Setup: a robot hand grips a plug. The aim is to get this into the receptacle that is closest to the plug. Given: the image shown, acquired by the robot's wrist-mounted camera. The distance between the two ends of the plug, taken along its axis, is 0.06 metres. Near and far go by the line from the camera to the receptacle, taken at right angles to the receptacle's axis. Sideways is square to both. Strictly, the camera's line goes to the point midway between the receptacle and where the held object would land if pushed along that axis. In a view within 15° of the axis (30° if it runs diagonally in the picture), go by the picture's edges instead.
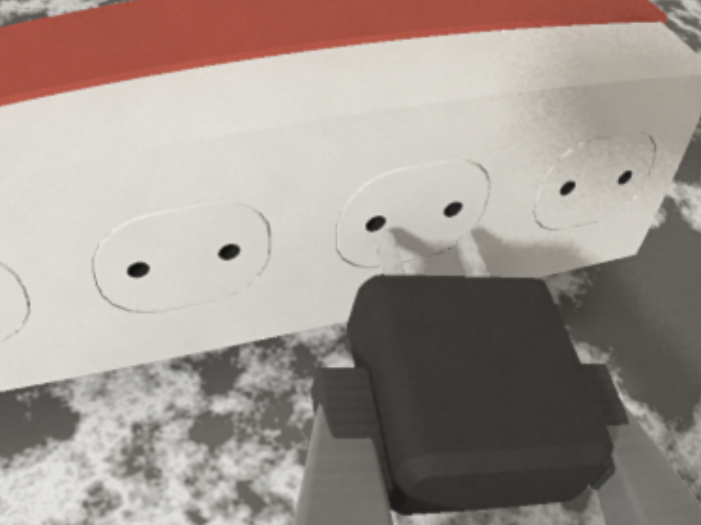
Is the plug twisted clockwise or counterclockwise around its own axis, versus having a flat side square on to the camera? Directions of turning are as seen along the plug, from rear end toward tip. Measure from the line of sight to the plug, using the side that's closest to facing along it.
clockwise
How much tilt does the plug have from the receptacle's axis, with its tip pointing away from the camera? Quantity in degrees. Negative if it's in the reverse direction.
8
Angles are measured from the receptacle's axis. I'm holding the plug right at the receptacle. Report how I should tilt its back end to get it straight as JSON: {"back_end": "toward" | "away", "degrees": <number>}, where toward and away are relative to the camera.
{"back_end": "away", "degrees": 8}
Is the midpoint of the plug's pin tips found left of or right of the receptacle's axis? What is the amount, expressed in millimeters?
left, 0.7 mm
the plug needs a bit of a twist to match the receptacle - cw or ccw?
ccw
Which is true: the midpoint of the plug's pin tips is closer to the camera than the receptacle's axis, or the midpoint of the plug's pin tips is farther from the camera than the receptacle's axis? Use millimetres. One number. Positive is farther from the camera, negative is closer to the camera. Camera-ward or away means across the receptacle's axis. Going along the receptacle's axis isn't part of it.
1.5
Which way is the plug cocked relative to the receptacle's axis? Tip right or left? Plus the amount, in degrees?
right, 7°
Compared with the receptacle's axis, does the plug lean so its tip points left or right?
right
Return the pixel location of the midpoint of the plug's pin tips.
[424, 238]
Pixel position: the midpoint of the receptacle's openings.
[415, 216]
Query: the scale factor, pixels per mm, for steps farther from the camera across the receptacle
2.9
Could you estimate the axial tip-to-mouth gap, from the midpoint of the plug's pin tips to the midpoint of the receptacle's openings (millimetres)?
5.2 mm
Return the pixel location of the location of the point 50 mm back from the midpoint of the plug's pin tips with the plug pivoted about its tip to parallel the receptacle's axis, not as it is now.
[527, 438]
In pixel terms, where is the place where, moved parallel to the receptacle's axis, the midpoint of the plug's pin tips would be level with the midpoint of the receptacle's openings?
[414, 221]
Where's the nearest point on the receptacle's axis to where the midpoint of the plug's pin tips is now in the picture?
[424, 233]
